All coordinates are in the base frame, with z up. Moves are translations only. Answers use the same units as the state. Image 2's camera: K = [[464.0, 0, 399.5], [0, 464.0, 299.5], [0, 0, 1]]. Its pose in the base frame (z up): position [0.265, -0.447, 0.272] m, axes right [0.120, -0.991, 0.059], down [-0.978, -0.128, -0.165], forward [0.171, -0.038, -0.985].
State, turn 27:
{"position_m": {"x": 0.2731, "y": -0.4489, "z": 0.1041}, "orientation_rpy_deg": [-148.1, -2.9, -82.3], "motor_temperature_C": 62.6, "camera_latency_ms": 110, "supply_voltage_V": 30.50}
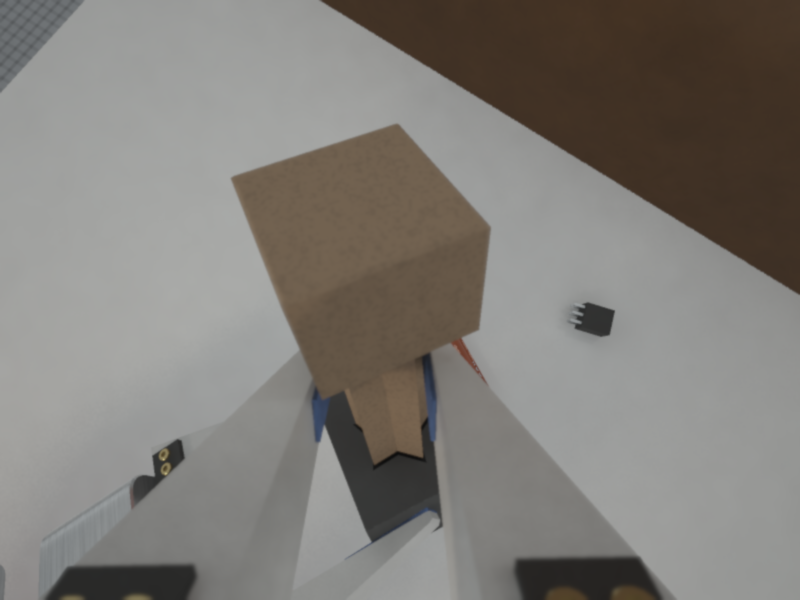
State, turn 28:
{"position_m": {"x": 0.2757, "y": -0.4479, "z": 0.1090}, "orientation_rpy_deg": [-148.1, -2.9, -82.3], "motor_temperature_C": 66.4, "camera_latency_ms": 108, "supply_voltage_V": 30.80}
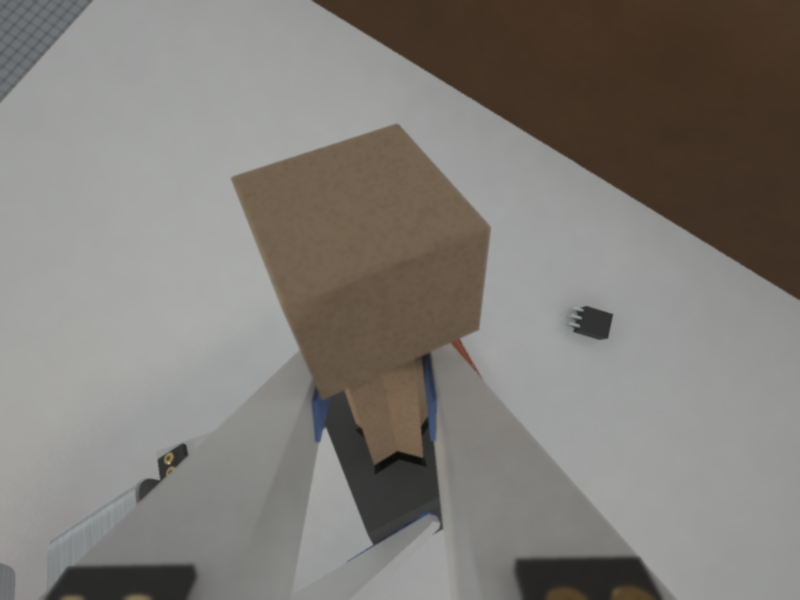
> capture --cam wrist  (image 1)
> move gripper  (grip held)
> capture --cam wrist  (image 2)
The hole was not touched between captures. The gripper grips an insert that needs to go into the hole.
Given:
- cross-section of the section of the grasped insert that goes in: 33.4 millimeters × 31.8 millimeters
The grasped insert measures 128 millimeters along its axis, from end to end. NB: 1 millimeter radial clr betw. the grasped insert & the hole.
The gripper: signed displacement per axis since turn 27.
{"x": 0.0026, "y": 0.0010, "z": 0.0049}
